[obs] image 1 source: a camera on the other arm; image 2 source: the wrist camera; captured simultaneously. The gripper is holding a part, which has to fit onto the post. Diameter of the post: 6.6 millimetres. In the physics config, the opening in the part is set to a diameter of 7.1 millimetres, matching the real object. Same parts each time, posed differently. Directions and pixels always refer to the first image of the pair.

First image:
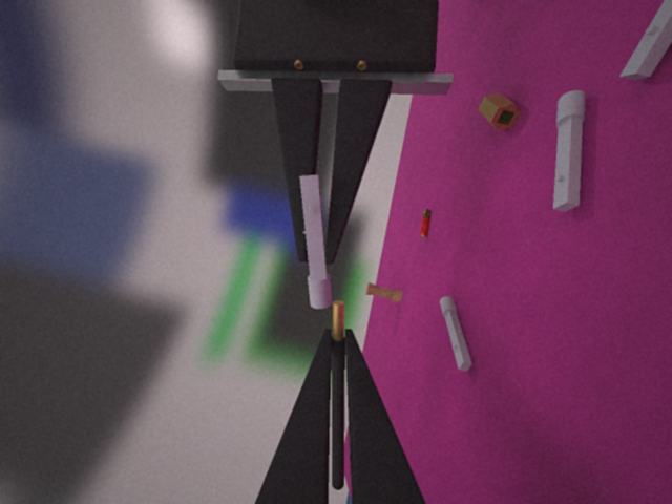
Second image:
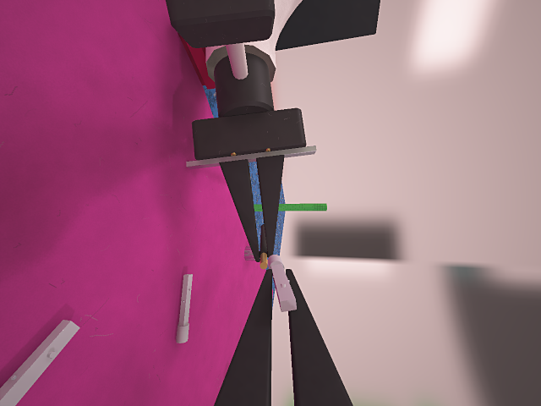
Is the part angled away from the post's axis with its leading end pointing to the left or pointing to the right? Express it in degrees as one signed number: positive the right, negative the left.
4
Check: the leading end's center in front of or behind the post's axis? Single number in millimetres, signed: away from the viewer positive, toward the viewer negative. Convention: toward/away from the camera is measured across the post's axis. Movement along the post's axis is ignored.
-2.8
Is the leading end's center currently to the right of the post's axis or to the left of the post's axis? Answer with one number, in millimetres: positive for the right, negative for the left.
-9.7
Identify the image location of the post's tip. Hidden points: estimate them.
[338, 302]
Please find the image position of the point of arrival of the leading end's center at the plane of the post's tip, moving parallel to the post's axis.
[321, 305]
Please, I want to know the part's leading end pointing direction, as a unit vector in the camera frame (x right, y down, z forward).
[0.07, 0.96, 0.27]
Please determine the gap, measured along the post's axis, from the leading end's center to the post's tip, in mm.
0.7

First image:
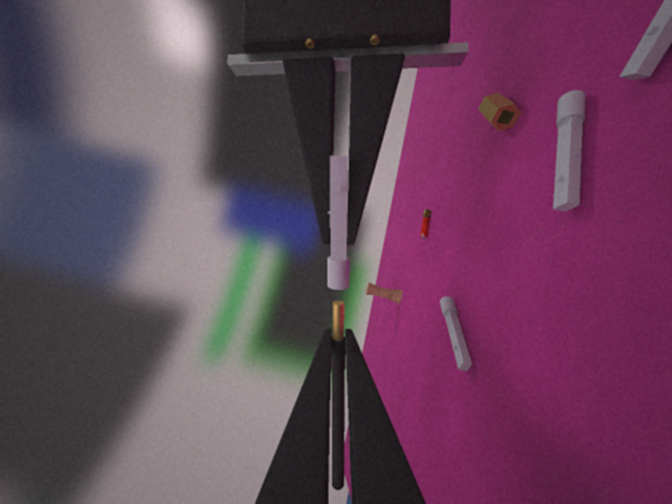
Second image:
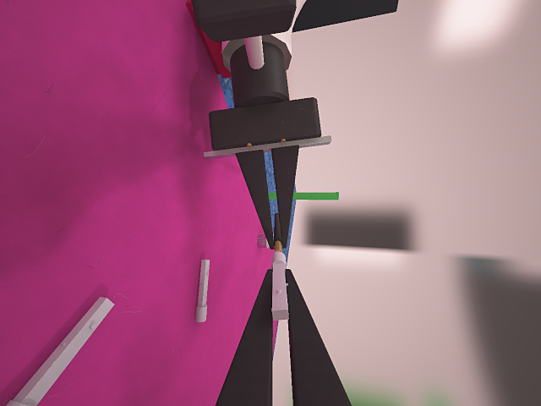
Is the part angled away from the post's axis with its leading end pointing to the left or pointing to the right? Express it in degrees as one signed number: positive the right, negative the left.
0
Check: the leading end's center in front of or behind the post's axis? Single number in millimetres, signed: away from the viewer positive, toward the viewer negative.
0.0
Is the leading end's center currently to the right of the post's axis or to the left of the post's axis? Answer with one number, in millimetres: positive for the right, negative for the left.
0.0
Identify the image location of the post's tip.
[338, 302]
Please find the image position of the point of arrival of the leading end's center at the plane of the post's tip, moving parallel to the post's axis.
[338, 302]
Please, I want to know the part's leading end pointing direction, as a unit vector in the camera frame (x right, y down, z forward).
[0.00, 0.98, 0.22]
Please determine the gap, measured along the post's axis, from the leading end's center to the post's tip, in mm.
10.0

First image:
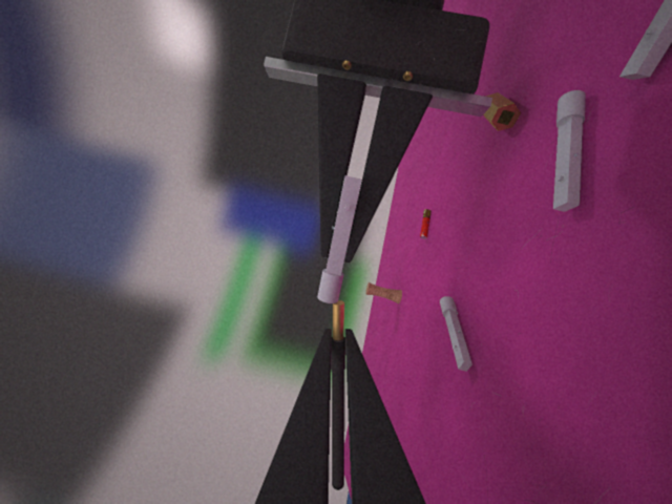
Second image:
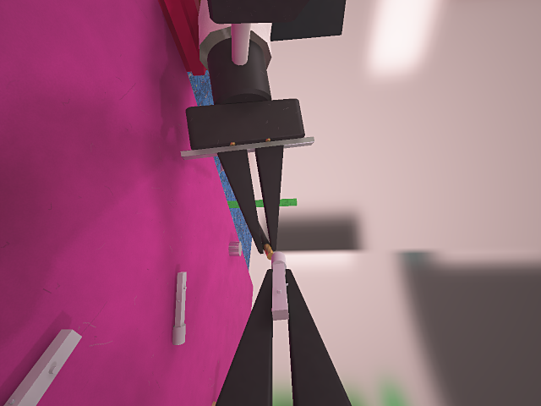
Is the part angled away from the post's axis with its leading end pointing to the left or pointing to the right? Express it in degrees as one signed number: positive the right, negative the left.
-12
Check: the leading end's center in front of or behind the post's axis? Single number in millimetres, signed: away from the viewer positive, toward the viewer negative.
2.3
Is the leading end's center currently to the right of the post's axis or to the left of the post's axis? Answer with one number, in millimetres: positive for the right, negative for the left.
-6.1
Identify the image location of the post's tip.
[338, 302]
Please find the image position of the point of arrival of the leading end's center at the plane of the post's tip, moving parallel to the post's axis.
[327, 301]
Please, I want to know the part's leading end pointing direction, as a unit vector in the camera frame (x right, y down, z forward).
[-0.20, 0.96, 0.20]
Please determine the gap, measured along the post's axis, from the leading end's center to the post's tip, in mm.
1.3

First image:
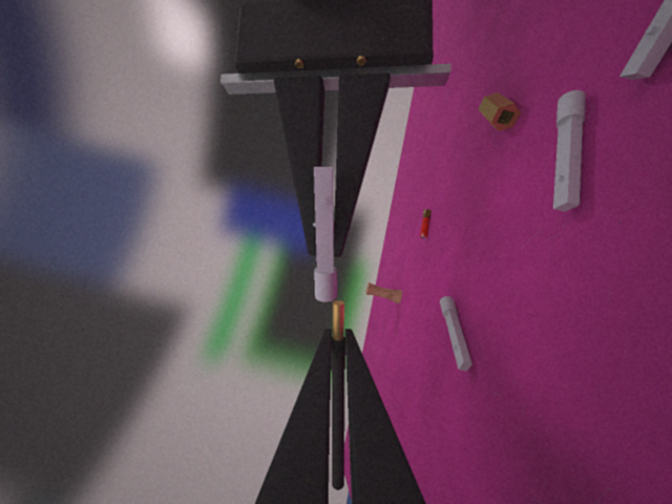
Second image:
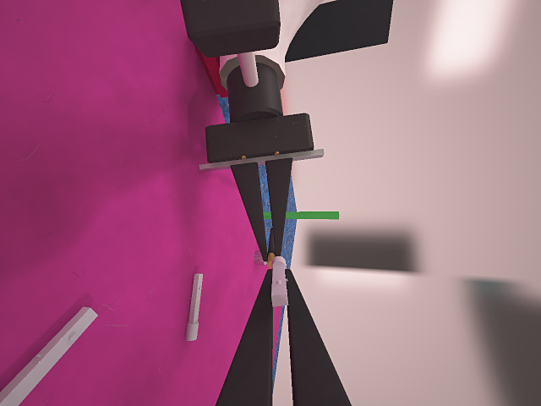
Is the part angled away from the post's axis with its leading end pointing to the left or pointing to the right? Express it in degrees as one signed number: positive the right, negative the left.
0
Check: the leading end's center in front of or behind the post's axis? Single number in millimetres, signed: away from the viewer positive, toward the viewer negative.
-2.5
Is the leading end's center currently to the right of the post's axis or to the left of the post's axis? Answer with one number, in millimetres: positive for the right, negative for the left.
-7.0
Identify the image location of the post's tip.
[338, 302]
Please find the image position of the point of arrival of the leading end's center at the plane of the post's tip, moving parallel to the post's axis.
[326, 304]
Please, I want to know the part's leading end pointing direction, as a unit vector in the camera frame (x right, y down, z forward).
[0.01, 0.95, 0.31]
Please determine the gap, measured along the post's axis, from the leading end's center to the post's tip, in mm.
4.6

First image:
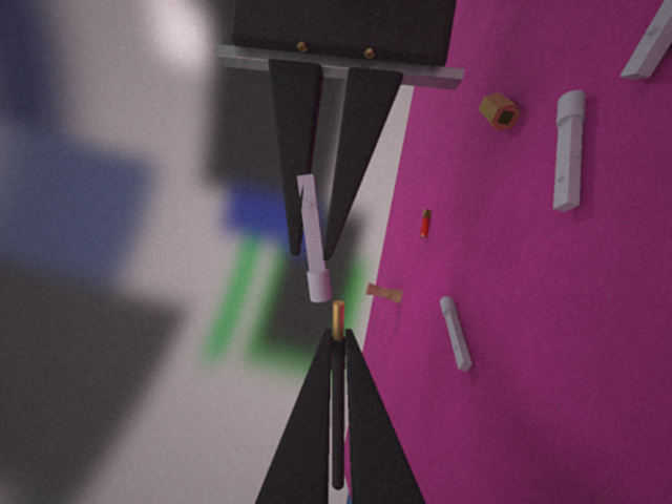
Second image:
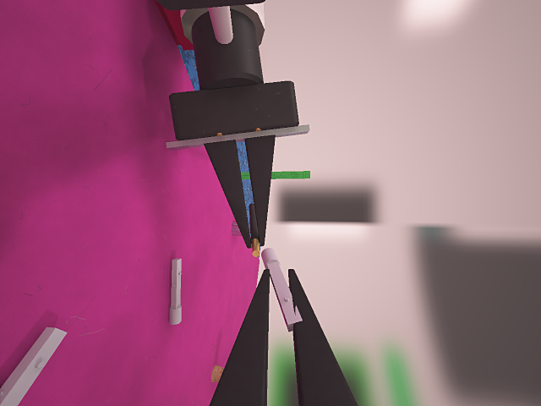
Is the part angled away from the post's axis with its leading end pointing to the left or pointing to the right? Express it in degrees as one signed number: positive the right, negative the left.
7
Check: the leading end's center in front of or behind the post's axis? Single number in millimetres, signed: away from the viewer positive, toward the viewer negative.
0.9
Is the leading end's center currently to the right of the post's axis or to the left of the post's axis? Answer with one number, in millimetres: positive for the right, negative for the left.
-9.8
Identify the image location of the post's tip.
[338, 302]
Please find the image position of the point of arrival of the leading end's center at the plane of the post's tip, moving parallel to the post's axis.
[321, 302]
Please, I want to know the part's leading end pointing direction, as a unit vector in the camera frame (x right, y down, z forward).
[0.12, 0.99, 0.10]
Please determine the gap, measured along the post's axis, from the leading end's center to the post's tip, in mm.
1.9
